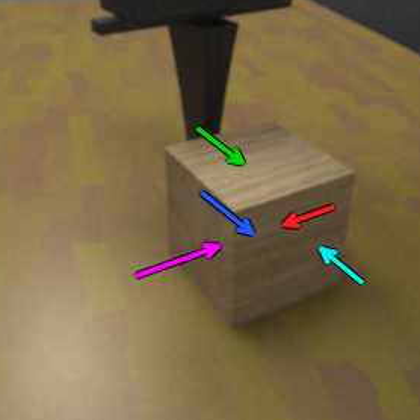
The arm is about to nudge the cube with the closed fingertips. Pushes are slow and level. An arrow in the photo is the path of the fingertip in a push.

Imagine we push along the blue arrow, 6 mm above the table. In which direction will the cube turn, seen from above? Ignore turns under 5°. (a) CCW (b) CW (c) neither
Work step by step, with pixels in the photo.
The push goes from [202, 193] to [251, 232].
In the photo, it goes mostly right.
The center of mass is at [253, 216]. Projected to the push's height, it's at [251, 257].
The push's line passes above the center of mass.
Pushing right, above the center of mass, turns it clockwise.
Answer: b
